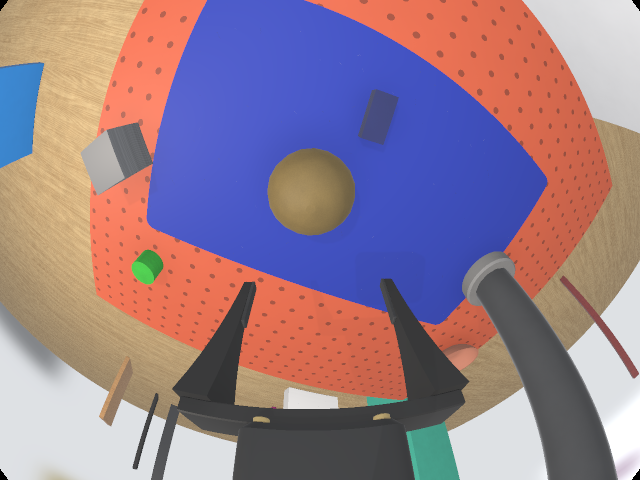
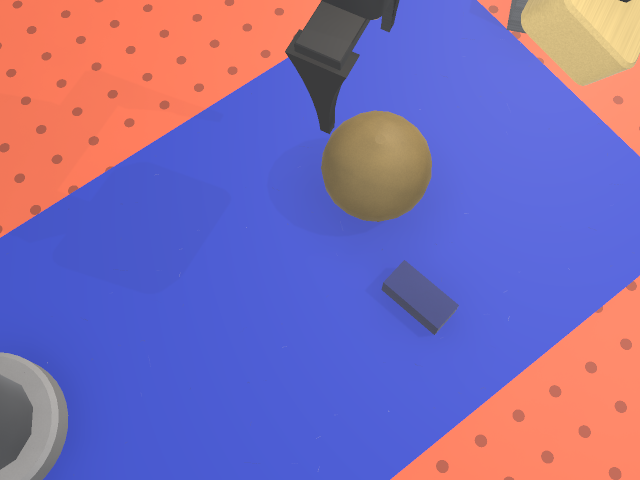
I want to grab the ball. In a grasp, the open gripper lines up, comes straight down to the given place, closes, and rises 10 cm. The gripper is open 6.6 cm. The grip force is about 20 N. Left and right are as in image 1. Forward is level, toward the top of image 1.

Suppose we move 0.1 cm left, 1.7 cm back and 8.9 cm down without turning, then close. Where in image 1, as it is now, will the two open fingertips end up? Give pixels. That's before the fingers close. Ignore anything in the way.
(277, 231) and (352, 230)

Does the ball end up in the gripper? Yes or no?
No
